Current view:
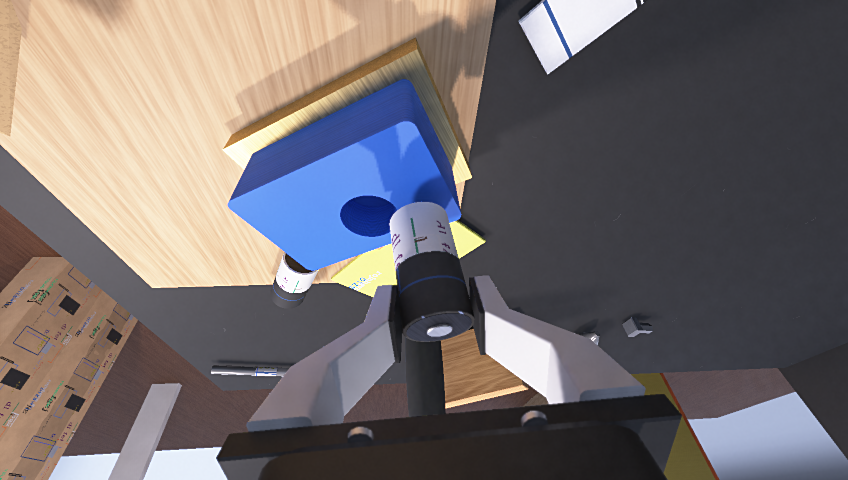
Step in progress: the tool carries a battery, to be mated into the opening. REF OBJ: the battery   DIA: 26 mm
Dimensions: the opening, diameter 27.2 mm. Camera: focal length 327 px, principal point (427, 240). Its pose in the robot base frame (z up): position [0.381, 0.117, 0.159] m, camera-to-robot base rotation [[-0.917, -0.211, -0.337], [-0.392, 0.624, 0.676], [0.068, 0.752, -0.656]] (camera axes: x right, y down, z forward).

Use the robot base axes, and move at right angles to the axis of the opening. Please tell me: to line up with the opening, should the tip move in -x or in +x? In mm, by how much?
+x, 19.1 mm
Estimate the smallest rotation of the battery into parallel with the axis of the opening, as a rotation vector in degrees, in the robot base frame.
[1, 6, 0]
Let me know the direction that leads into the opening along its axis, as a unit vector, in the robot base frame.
[0.00, 0.00, -1.00]
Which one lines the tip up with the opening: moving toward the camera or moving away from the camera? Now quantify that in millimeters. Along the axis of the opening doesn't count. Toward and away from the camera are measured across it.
away, 5.6 mm
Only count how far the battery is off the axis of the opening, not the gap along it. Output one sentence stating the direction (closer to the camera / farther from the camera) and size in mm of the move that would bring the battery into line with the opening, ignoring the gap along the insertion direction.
Move it 5.6 mm farther from the camera.
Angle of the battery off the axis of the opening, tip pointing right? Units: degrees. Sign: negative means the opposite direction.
-6
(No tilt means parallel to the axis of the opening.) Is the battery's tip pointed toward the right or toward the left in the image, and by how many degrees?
Toward the left, 6°
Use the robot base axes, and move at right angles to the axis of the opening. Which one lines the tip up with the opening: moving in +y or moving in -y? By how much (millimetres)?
+y, 12.5 mm
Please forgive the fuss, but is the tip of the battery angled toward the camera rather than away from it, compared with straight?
Yes
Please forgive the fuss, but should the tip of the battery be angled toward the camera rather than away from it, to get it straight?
No
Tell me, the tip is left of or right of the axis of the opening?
right
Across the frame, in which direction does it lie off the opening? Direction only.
right
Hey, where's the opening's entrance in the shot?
(369, 217)
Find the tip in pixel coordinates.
(418, 221)
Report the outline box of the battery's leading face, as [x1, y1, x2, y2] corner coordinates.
[389, 201, 447, 239]
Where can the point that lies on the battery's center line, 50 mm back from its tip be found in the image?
(439, 328)
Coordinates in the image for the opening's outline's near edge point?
(368, 195)
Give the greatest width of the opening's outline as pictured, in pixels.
59 px
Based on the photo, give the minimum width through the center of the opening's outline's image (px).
41 px
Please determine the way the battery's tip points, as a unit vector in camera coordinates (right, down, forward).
[-0.16, -0.79, 0.60]
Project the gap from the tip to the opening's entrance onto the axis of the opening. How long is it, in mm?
8.2 mm
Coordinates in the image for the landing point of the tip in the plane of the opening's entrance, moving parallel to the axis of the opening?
(417, 209)
